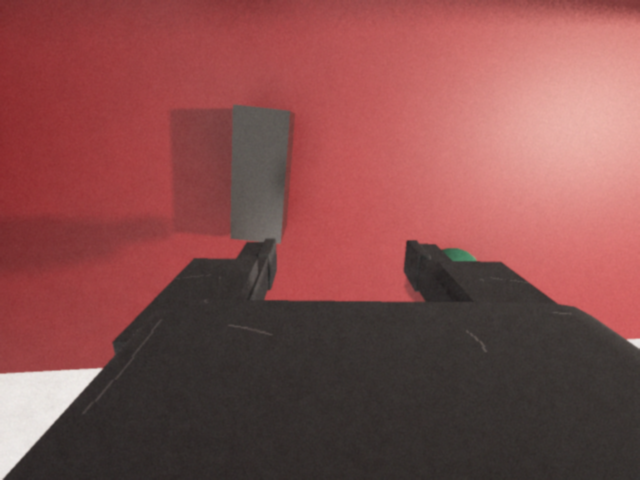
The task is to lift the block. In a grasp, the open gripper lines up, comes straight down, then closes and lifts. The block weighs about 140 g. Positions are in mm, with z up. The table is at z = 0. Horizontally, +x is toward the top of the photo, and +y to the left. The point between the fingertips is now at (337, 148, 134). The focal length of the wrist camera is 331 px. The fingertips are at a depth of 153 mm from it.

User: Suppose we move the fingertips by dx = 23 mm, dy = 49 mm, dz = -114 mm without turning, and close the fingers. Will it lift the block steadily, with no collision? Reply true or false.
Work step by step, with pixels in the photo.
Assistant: Open fingertips: (230, 173) and (307, 173)
Their height above the table: 20 mm
Way in: clear.
The fingers overlap it by 26 mm from their tips.
Width at the pads: 38 mm
Once gripped, the pads press on it about 5° from head-on.
Weight: about 140 g
Center of mass: (263, 174), 1 mm horizontally from the middle of where it's gripped
The pads can hold that.
Answer: true

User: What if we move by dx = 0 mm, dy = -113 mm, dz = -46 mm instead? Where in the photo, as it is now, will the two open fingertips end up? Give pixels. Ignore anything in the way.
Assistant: (477, 226) and (576, 227)

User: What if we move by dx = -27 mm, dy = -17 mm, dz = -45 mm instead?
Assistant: (315, 269) and (411, 270)

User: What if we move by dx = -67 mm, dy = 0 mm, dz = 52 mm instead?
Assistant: (267, 468) and (422, 469)

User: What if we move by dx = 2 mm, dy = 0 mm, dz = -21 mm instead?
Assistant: (281, 236) and (394, 237)

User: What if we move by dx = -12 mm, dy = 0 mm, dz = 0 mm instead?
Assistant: (277, 277) and (402, 279)

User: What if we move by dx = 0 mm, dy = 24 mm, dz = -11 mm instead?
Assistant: (231, 246) and (351, 248)

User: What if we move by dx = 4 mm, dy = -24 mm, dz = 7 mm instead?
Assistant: (329, 253) and (464, 254)

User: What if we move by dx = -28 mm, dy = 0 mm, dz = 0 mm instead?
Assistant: (279, 308) and (399, 309)
